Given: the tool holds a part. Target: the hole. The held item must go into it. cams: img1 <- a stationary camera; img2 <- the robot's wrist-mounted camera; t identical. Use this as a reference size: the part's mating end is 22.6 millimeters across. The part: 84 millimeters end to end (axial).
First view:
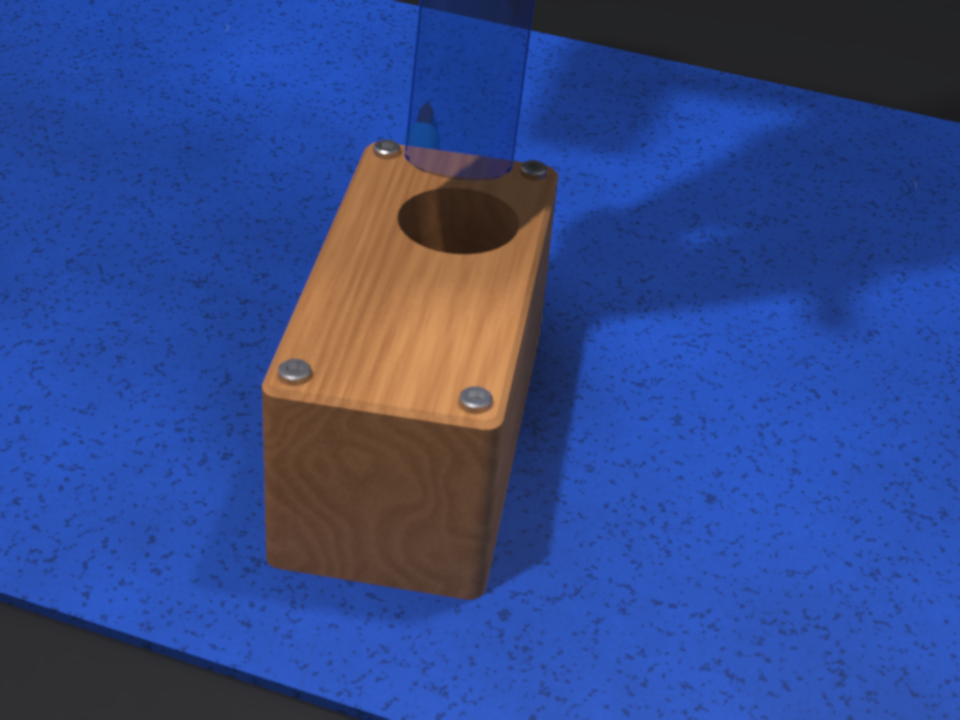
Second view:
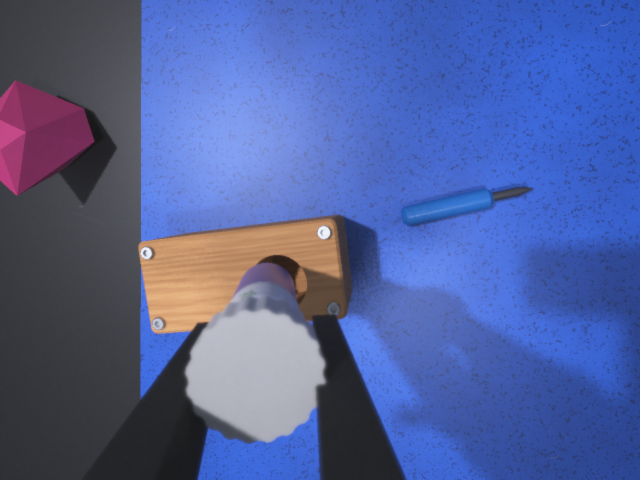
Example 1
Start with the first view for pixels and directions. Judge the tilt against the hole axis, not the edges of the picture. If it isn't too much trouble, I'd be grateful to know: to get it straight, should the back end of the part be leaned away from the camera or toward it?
Toward
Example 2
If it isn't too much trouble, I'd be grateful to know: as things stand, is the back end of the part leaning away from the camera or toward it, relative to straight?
Away
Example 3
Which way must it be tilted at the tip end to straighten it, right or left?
right
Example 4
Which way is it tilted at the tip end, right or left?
left
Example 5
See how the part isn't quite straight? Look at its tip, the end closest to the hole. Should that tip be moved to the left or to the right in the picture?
Right
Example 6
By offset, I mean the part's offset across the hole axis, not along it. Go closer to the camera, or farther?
Farther.
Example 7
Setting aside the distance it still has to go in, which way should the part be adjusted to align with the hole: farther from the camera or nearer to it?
Farther
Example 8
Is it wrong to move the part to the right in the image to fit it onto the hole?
No
